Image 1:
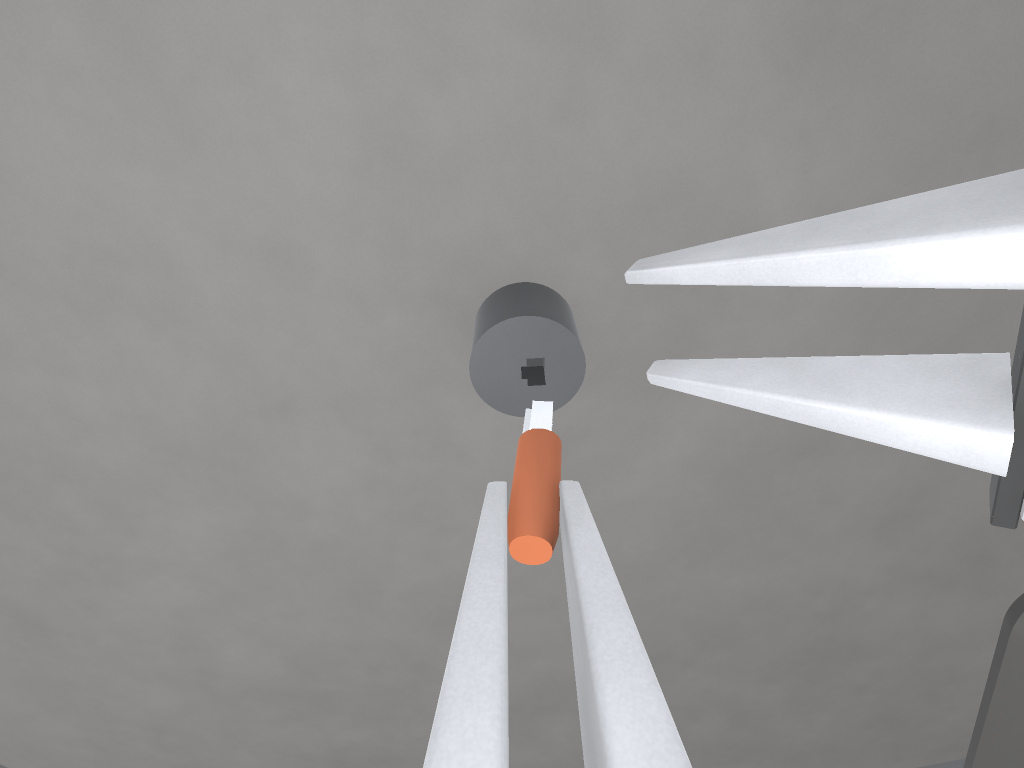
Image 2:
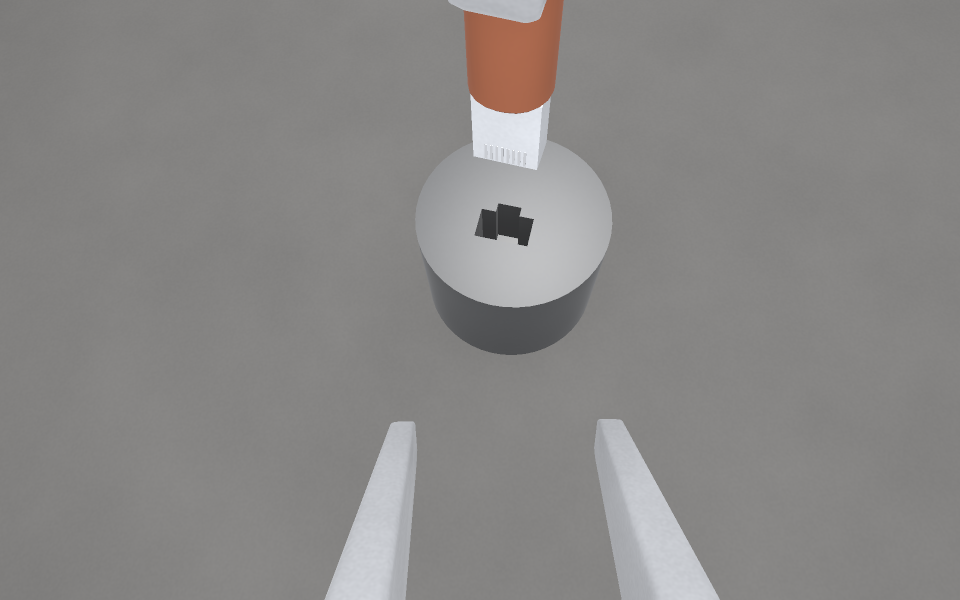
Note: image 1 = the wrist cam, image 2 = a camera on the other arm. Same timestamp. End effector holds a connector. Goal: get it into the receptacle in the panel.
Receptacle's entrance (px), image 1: [536, 372]
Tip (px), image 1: [542, 415]
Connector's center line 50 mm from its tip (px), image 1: [531, 536]
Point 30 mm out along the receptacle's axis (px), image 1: [541, 417]
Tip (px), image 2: [510, 150]
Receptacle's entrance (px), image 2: [504, 227]
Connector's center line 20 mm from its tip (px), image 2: [512, 58]
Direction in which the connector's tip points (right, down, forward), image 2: [0.03, 0.48, 0.88]
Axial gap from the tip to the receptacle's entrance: 29.8 mm
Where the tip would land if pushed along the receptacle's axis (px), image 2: [507, 230]
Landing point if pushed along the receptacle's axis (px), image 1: [537, 369]

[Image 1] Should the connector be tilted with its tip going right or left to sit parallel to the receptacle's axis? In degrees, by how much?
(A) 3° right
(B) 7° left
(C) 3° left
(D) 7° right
B

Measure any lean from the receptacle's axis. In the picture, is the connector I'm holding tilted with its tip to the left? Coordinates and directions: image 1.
No

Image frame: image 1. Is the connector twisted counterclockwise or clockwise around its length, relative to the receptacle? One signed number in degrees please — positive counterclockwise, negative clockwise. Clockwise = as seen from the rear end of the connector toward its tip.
-3

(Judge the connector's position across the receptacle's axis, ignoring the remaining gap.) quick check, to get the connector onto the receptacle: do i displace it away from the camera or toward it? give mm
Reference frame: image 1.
away from the camera, 0.9 mm

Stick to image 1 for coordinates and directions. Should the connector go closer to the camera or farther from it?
Farther

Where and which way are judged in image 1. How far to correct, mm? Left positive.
0.6 mm

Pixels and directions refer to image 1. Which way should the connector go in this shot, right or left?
It should go left.

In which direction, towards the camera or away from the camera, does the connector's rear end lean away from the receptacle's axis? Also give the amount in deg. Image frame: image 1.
Away, 1°

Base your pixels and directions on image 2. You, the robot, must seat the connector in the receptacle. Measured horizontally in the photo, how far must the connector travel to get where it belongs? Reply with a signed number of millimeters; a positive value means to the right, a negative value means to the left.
-0.8 mm
